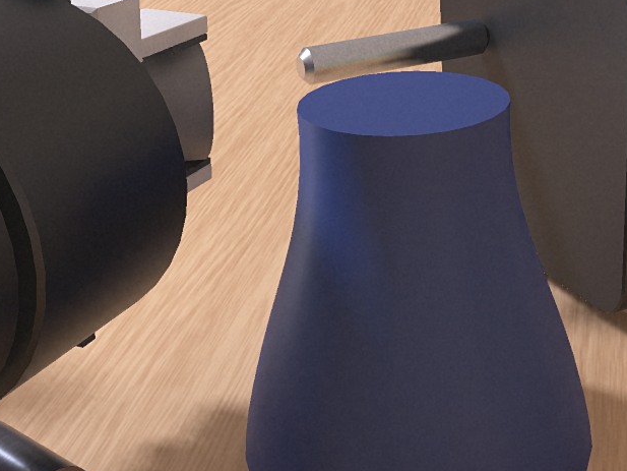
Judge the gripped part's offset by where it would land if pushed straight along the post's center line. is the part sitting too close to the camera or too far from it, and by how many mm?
too close to the camera, 2.0 mm
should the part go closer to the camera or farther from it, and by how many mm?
farther from the camera, 2.0 mm
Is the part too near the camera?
Yes
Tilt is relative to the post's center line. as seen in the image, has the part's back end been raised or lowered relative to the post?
it's been raised.
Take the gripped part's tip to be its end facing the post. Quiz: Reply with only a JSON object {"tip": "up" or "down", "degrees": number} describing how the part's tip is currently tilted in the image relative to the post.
{"tip": "down", "degrees": 5.8}
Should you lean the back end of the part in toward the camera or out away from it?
toward
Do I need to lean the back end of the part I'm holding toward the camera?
Yes.
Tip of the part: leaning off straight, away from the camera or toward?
Toward
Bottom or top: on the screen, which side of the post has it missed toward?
bottom
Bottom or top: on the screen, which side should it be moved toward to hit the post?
top
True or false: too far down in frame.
True
